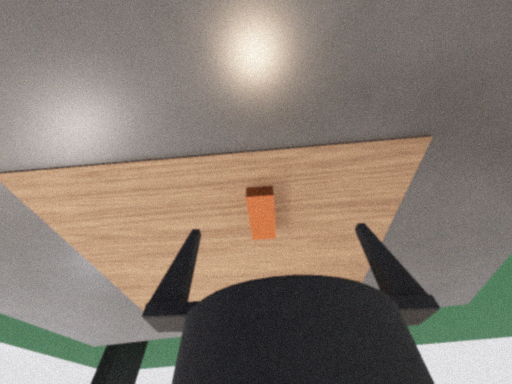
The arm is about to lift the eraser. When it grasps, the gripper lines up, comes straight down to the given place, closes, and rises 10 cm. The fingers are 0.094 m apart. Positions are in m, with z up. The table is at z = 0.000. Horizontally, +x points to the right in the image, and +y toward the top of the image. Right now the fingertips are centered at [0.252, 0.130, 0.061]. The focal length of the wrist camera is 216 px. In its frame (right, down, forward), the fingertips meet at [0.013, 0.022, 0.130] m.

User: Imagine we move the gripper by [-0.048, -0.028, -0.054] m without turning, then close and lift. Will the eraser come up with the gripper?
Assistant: No
